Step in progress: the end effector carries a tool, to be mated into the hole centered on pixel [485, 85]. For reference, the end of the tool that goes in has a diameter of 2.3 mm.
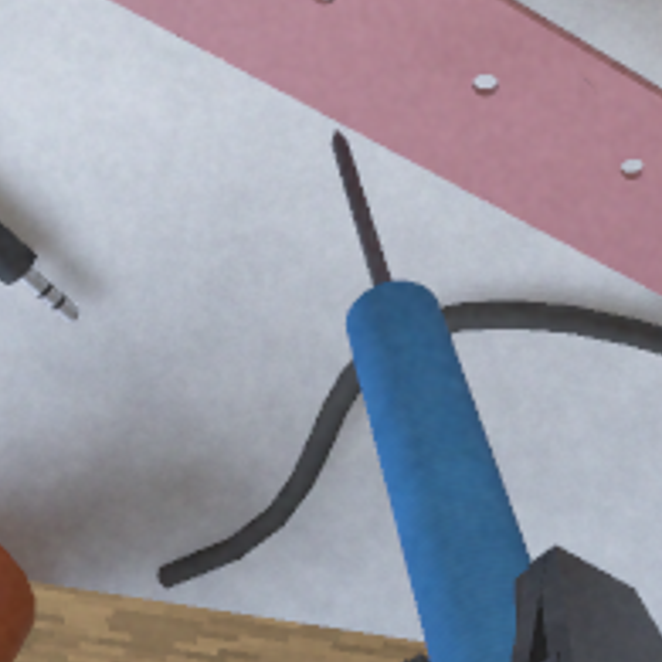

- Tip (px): (335, 130)
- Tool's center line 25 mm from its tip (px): (368, 237)
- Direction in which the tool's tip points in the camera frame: [-0.23, -0.57, 0.79]
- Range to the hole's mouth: 17.0 cm
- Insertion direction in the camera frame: [0.02, -0.61, 0.80]
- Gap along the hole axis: 9.5 mm
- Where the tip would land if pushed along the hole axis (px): (342, 93)
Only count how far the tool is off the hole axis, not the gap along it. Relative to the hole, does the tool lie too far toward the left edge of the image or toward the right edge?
It lies too far toward the left edge.
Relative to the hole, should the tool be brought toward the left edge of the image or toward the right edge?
It should be brought toward the right edge.
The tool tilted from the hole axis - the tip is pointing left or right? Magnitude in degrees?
Left, 14 degrees
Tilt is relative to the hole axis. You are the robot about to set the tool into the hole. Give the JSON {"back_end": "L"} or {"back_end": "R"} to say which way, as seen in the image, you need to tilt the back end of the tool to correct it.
{"back_end": "L"}
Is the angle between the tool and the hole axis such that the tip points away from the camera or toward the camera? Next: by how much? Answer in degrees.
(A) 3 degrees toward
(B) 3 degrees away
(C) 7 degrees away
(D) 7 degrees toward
B
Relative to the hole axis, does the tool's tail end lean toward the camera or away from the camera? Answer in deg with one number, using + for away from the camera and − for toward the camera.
-3
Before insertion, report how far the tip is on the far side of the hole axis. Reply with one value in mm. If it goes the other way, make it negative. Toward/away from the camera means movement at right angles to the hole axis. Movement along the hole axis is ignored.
+3.5
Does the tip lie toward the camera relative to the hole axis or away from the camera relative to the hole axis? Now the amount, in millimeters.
Away, 3.5 mm
